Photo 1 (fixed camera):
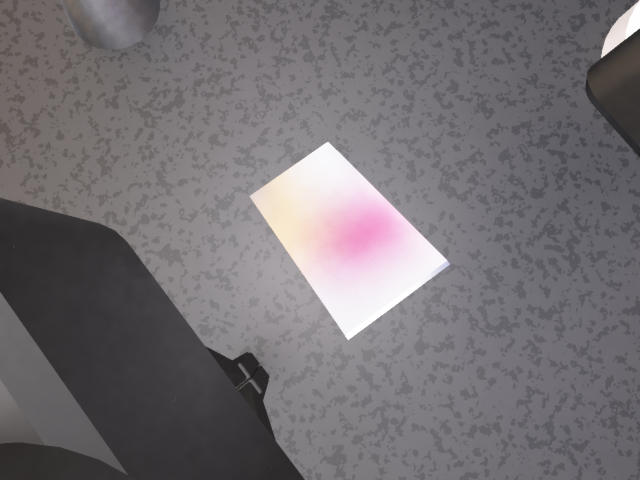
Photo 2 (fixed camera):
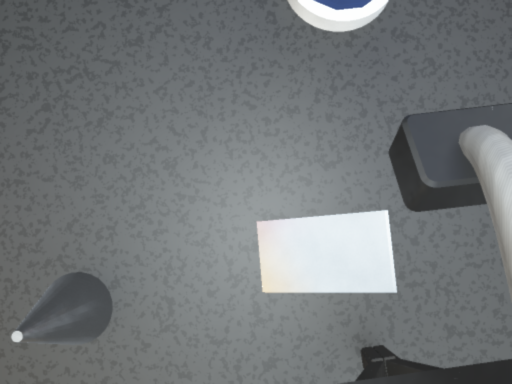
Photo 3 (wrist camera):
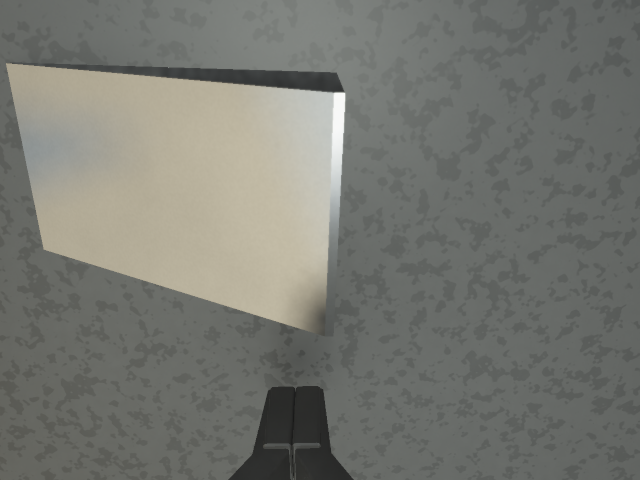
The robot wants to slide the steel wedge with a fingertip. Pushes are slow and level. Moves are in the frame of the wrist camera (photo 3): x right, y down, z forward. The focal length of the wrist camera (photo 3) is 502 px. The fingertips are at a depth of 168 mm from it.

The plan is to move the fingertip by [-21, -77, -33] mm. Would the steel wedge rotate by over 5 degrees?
No.
